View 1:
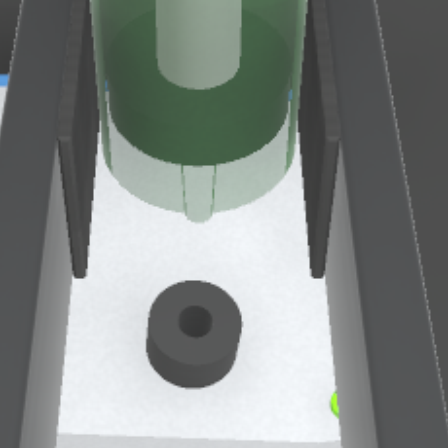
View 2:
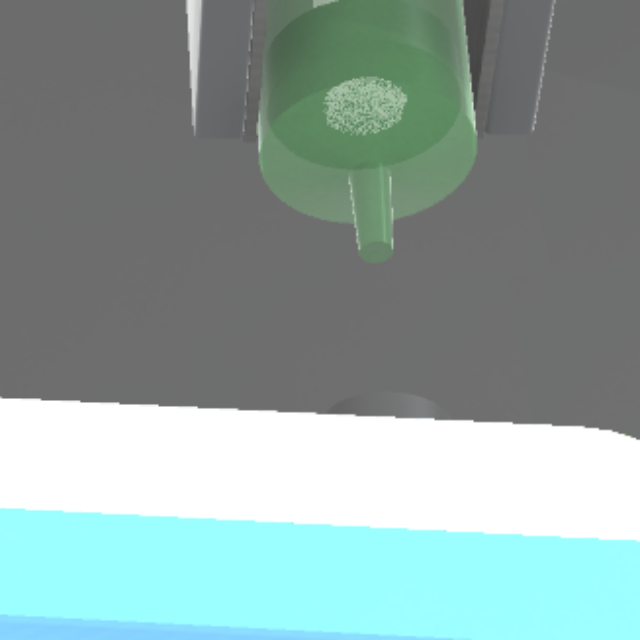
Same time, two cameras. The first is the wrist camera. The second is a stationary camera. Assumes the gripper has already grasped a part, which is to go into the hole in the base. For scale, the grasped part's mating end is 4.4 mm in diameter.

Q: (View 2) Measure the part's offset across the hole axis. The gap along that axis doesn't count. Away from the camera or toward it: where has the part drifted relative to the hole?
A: Away from it
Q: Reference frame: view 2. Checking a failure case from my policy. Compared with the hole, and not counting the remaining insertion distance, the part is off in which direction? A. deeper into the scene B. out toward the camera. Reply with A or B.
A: A
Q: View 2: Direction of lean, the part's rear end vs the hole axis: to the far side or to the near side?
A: Far side
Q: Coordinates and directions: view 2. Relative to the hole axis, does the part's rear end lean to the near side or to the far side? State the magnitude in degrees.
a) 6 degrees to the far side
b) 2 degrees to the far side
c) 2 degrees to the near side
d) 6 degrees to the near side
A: a
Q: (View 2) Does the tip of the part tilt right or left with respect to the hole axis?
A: Right
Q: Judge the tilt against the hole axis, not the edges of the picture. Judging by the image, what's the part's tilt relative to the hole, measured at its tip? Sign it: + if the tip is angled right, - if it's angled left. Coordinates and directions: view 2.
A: 5°
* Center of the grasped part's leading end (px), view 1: [198, 212]
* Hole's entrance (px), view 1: [195, 321]
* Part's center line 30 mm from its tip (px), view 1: [198, 31]
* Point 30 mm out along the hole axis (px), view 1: [214, 198]
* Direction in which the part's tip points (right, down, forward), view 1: [0.00, 0.73, 0.68]
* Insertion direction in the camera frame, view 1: [-0.08, 0.65, 0.76]
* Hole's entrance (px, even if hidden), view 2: [386, 425]
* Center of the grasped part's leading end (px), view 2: [376, 252]
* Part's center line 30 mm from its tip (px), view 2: [357, 33]
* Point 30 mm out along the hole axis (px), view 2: [392, 173]
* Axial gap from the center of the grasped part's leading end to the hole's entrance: 22.4 mm
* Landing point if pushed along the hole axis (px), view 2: [371, 440]
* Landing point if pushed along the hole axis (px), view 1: [186, 301]
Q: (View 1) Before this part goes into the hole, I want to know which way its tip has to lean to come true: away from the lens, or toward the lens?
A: Away from the lens
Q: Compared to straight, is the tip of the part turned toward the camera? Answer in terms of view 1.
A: Yes
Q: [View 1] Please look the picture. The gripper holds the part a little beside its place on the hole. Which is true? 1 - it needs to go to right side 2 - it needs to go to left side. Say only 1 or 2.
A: 1
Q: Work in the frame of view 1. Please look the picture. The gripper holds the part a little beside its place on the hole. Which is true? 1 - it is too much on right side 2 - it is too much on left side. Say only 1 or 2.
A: 2
